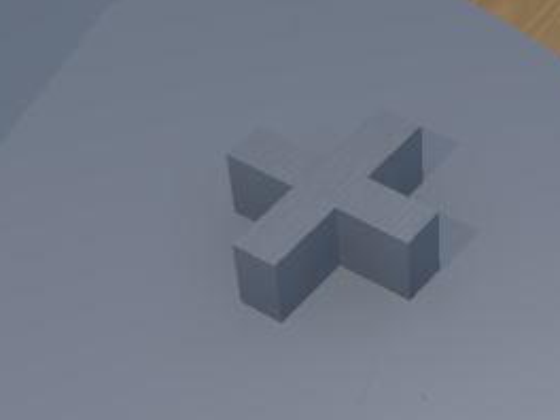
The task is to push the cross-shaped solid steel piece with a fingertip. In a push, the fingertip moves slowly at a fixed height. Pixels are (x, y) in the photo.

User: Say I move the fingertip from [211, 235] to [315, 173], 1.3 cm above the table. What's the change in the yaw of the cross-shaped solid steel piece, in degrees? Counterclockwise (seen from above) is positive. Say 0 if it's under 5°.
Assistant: -38
